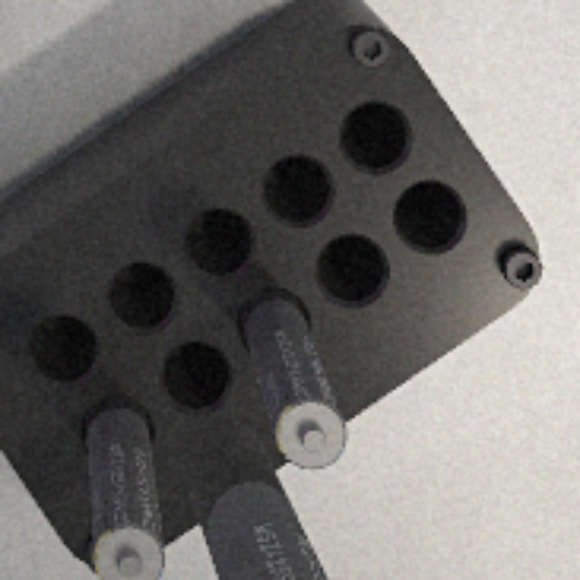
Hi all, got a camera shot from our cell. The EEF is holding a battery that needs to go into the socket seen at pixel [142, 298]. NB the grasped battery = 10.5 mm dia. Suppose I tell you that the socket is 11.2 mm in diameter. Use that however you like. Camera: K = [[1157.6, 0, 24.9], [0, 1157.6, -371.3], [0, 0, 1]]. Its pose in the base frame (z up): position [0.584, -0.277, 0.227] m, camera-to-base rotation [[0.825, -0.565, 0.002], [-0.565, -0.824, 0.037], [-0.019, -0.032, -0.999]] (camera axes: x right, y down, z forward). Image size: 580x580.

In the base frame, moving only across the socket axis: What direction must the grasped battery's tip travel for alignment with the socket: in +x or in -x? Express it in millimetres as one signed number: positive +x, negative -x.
-10.2
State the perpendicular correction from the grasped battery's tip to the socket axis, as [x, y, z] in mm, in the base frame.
[-10.2, -4.8, 0.0]
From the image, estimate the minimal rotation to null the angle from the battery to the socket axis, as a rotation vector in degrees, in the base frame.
[8, -9, 0]
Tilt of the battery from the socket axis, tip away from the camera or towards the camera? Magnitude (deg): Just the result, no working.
11 deg away
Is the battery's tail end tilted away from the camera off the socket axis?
no
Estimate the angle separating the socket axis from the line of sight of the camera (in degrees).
28
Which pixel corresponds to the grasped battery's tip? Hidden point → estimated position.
(223,462)
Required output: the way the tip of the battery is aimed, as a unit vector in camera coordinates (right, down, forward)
[-0.03, 0.23, 0.97]
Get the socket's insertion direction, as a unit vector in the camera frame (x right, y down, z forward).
[0.02, 0.03, 1.00]
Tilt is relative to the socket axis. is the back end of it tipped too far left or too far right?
right
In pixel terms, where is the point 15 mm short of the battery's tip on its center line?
(249,525)
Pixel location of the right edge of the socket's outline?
(173,292)
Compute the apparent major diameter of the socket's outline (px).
66
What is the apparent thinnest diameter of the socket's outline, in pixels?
64
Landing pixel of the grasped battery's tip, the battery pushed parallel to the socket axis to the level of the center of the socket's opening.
(175,241)
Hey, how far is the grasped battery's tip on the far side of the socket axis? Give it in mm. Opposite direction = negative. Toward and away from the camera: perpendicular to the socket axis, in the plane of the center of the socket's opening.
-8.5
